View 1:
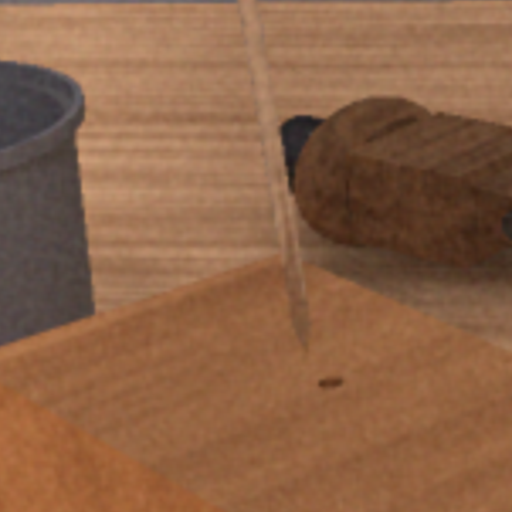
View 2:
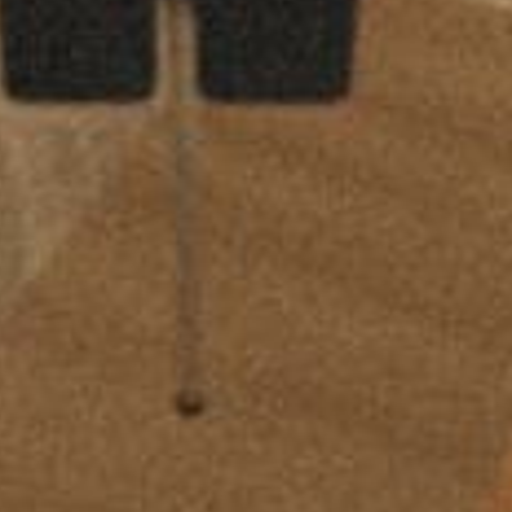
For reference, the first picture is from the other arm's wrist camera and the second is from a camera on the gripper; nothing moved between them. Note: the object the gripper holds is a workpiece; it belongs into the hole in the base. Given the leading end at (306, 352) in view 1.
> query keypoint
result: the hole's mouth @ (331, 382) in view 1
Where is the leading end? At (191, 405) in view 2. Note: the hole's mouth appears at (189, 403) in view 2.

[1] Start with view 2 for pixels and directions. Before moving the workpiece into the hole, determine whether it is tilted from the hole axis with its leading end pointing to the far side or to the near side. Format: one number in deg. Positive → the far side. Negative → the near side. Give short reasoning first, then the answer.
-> If it were straight, the workpiece would be seen about 36° from end-on
It's seen about 32° from end-on
Its rear end leans 36 - 32 = 4° to the near side, so its leading end points to the far side
Answer: +4
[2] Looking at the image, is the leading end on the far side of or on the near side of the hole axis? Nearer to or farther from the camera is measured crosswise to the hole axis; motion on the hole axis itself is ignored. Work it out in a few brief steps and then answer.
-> View 2: leading end at (191, 405), hole at (189, 403)
View 1: leading end at (306, 352), hole at (331, 382)
Let g be the gap along the axis, d the offset away from view 2's camera, and s the offset to the right in view 2
s ≈ 0.1 mm
In view 2 it looks -0.1 mm out along the axis: 0.59 g + 0.8 d = -0.1
In view 1 it looks 3.2 mm out along the axis: 0.92 g - 0.21 d - 0.34 s = 3.2
Solving: g = 3.0 mm, d = -2.3 mm
Answer: near side
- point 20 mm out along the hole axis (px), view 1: (310, 186)
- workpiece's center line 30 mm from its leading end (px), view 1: (256, 49)
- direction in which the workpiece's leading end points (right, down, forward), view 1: [0.13, 0.94, 0.33]
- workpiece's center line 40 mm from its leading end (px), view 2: (179, 32)
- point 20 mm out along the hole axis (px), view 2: (191, 225)
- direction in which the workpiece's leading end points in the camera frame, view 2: [0.02, 0.72, 0.69]
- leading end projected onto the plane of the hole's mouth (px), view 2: (191, 429)
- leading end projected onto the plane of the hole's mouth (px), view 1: (309, 380)
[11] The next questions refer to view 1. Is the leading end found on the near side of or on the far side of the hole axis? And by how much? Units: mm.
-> far side, 1.1 mm
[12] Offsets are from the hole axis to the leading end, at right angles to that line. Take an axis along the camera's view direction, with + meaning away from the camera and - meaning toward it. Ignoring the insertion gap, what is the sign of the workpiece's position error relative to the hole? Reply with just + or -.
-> +
